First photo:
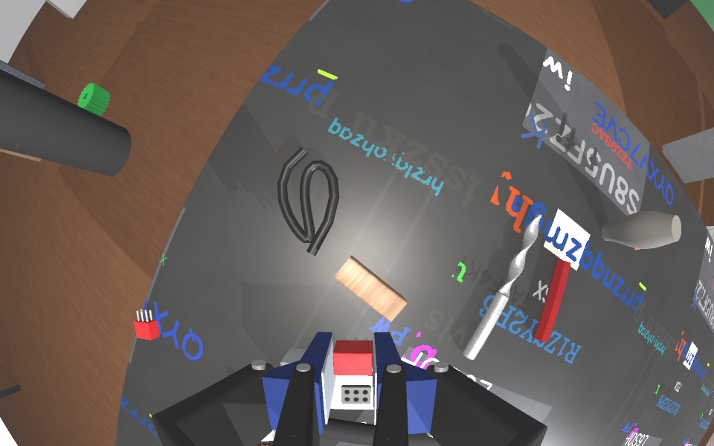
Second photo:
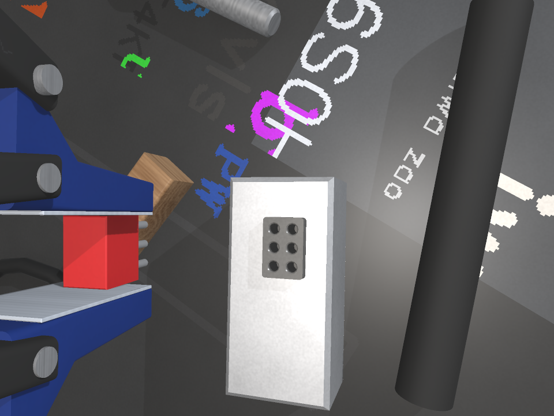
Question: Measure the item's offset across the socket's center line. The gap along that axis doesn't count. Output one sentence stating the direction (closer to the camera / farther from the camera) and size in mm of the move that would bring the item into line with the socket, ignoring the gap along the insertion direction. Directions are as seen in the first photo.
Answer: Move it 38 mm farther from the camera.
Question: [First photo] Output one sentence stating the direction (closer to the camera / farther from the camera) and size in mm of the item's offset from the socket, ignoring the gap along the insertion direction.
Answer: The item is 38 mm closer to the camera.
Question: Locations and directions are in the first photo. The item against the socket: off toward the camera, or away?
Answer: toward the camera
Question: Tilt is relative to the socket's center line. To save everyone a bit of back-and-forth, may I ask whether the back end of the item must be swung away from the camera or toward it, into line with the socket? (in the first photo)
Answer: Toward
